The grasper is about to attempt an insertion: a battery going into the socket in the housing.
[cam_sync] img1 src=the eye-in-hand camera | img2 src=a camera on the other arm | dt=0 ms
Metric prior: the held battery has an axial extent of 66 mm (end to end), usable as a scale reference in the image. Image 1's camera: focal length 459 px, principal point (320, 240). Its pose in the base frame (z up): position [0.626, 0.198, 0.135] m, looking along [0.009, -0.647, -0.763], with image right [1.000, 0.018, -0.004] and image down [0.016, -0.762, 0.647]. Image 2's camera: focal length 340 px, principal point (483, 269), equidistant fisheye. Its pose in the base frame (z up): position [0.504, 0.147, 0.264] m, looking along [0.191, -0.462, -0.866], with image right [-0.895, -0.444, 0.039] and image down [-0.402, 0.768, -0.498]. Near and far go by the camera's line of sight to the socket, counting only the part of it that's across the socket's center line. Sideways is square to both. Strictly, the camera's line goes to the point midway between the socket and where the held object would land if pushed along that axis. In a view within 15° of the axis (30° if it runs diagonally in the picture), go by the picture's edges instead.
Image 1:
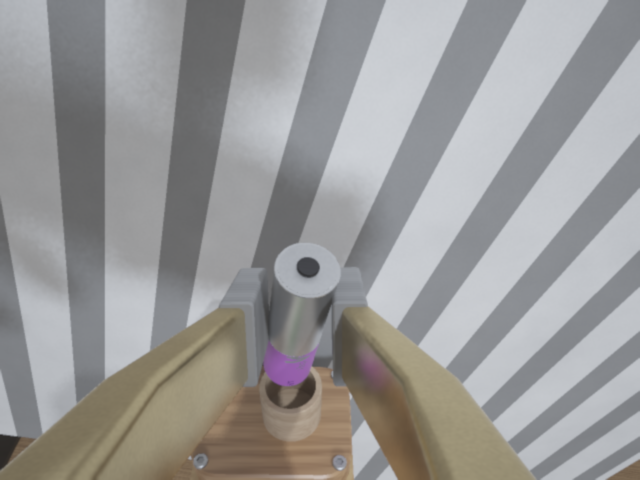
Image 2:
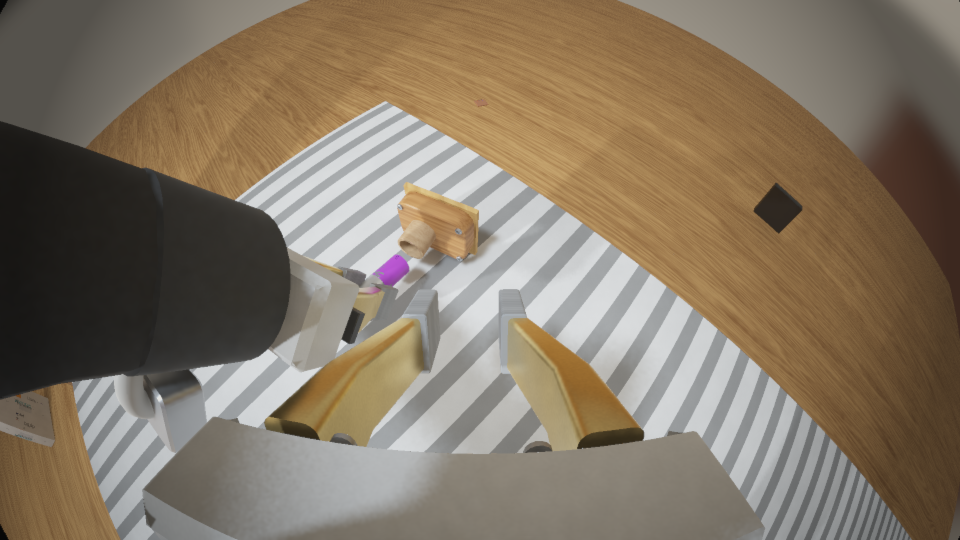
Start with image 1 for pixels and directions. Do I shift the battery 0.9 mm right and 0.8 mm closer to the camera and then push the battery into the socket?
Not yet. Swing the battery's rear end 6° left and 13° farther from the camera, pivoting on its tip. Then make that move, and guide it straight in.

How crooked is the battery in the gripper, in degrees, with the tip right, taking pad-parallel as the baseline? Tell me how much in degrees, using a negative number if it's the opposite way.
-9
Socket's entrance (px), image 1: (290, 385)
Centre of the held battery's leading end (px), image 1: (287, 362)
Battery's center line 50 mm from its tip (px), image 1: (301, 296)
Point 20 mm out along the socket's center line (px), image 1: (289, 355)
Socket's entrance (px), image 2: (409, 249)
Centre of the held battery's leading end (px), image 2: (401, 263)
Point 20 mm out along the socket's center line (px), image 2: (396, 267)
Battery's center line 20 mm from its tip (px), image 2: (384, 278)
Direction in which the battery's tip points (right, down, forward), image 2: [0.53, -0.59, 0.60]
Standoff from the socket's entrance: 14.2 mm
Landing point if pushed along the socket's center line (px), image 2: (410, 250)
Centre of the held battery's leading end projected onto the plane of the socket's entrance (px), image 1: (288, 383)
